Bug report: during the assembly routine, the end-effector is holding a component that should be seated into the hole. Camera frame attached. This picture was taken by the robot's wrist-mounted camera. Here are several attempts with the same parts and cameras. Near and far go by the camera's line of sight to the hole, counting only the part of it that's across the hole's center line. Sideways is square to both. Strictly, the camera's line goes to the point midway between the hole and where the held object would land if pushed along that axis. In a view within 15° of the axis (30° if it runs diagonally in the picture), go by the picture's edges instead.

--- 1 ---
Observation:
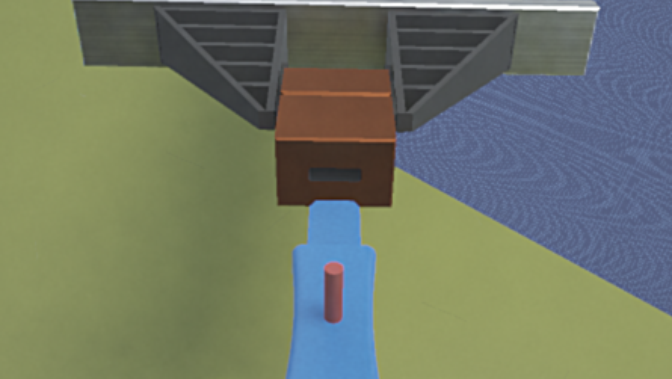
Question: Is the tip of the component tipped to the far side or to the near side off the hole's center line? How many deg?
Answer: 0 deg
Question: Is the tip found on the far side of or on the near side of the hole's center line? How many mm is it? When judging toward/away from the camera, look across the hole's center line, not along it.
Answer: 0.0 mm
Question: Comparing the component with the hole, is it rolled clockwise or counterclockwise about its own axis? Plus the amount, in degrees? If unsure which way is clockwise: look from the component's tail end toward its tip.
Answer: 0 deg
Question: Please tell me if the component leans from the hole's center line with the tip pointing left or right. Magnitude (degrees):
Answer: 0 deg
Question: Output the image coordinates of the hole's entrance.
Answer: (335, 174)
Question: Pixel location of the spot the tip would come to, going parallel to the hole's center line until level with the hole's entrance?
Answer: (335, 174)

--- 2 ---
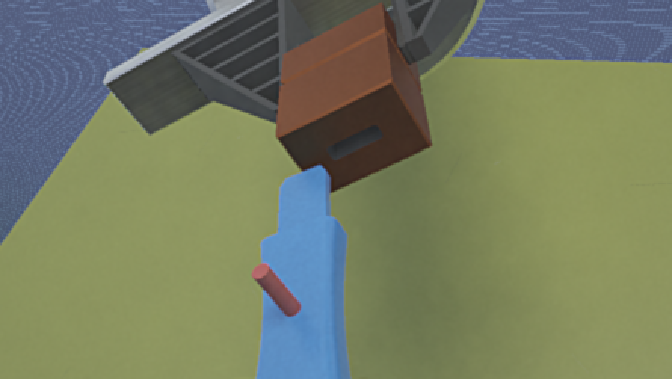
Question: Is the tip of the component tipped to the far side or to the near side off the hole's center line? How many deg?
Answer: Near side, 4 deg
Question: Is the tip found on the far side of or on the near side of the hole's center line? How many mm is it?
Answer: Far side, 5.3 mm
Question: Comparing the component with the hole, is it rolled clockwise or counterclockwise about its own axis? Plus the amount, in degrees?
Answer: Clockwise, 3 deg
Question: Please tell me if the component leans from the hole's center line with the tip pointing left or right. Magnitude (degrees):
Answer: Left, 1 deg
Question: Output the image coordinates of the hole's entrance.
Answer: (354, 142)
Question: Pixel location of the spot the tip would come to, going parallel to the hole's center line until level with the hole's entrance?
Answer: (305, 168)

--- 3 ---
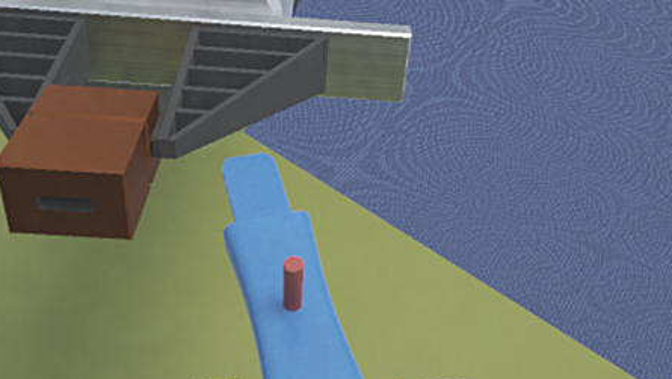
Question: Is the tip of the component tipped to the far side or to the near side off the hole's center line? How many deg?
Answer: Near side, 5 deg
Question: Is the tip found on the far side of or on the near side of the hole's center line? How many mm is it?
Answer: Near side, 23.9 mm
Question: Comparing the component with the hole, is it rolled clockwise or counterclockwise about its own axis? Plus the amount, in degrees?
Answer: Counterclockwise, 2 deg
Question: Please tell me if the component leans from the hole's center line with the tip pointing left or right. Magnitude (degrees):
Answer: Left, 20 deg
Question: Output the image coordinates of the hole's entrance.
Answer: (64, 204)
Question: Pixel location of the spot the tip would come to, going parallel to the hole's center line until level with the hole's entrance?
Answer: (248, 147)

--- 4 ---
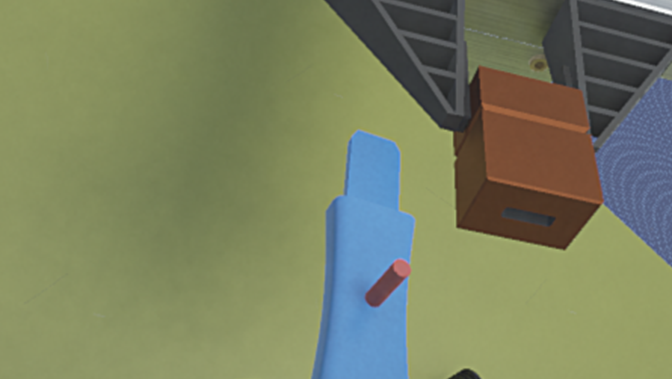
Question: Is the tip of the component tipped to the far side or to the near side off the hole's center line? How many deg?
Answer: Near side, 2 deg
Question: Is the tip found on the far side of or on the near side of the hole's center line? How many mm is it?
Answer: Near side, 21.8 mm
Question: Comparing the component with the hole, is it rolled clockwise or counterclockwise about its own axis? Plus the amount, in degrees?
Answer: Clockwise, 9 deg
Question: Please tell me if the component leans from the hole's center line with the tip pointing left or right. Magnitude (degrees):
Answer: Right, 1 deg
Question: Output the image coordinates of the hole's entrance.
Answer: (528, 216)
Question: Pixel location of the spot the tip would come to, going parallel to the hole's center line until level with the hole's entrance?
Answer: (374, 137)

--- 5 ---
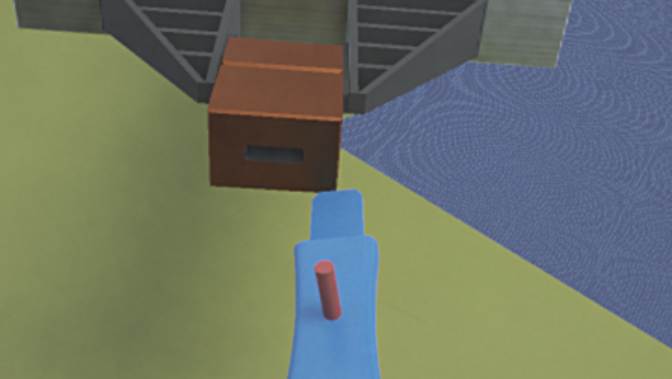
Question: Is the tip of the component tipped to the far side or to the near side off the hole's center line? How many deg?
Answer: Near side, 3 deg
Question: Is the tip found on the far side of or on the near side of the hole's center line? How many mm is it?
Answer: Far side, 6.8 mm
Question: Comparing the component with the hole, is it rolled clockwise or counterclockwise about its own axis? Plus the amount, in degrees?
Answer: Counterclockwise, 11 deg
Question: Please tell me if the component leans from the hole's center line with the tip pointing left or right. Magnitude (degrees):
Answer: 0 deg
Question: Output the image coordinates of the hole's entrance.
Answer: (274, 154)
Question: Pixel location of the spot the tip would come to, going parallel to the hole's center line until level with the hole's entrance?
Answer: (337, 193)

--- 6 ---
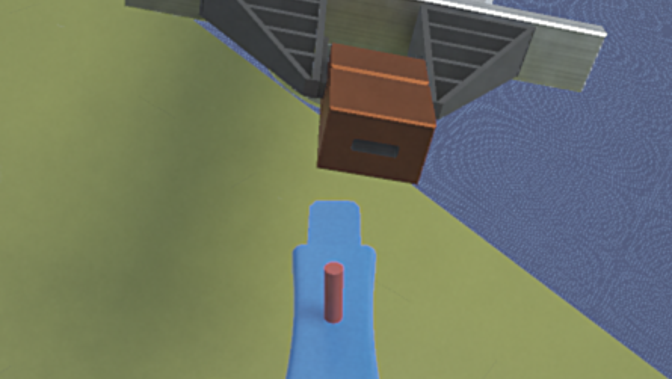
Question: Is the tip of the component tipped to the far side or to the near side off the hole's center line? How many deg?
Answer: Far side, 2 deg
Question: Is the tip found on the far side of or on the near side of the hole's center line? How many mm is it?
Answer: Near side, 4.7 mm
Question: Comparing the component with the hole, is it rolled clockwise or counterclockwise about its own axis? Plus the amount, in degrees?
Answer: Counterclockwise, 10 deg
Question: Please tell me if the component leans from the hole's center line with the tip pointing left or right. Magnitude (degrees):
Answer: 0 deg
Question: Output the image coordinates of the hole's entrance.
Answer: (375, 148)
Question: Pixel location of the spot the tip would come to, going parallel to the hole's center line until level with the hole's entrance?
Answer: (336, 128)

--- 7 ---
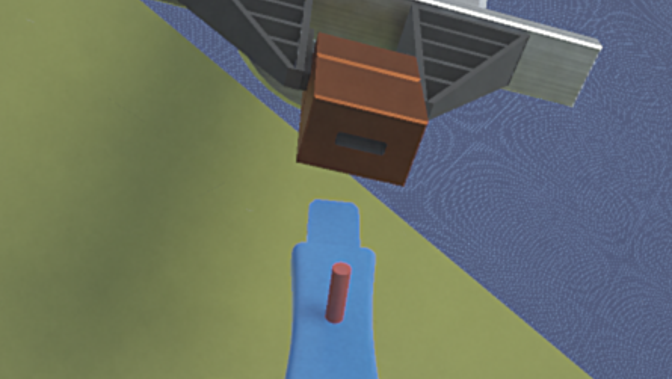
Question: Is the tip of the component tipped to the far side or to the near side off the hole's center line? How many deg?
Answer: 0 deg
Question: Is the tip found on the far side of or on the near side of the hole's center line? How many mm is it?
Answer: Far side, 2.9 mm
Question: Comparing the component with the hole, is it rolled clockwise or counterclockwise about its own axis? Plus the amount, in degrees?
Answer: Counterclockwise, 8 deg
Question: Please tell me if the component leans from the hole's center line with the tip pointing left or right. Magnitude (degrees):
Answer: 0 deg
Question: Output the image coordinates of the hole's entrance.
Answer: (361, 143)
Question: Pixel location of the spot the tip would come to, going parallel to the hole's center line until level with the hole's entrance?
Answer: (334, 157)

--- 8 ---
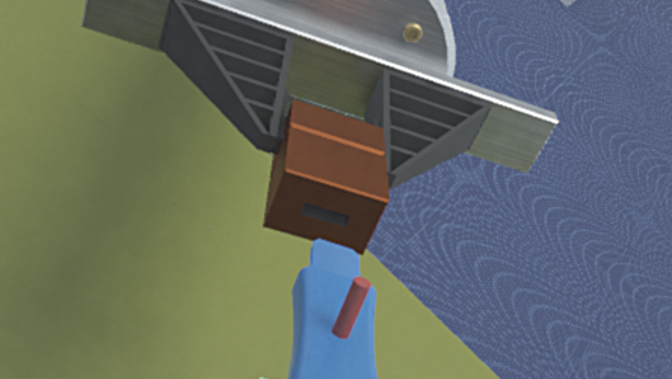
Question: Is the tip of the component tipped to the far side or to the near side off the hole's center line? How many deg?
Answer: Far side, 11 deg
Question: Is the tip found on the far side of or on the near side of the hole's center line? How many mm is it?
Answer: Near side, 5.2 mm
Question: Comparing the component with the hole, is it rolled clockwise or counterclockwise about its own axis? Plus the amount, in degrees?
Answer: 0 deg
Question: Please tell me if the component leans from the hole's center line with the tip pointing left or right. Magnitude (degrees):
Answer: 0 deg
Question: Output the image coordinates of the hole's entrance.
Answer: (325, 214)
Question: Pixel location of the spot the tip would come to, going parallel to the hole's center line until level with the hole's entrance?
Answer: (335, 193)
